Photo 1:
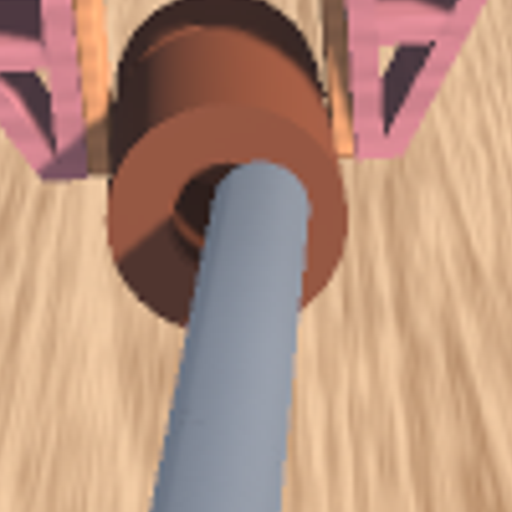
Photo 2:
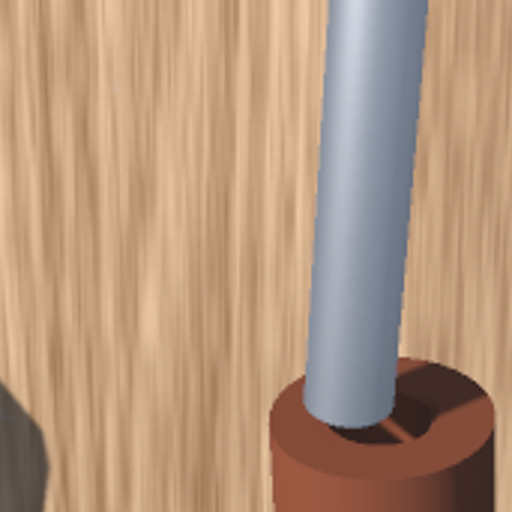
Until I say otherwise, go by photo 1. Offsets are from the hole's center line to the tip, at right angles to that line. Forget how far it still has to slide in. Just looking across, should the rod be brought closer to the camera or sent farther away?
farther away
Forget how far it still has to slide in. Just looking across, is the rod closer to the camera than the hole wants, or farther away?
closer
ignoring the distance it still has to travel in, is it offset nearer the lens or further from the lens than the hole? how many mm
nearer the lens, 1.5 mm
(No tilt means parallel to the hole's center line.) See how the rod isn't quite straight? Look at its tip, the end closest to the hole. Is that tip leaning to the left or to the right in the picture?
Right
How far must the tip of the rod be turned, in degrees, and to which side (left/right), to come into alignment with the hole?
5 degrees, left
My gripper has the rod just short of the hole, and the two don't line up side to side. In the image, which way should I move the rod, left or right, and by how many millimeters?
Left, 2.6 mm
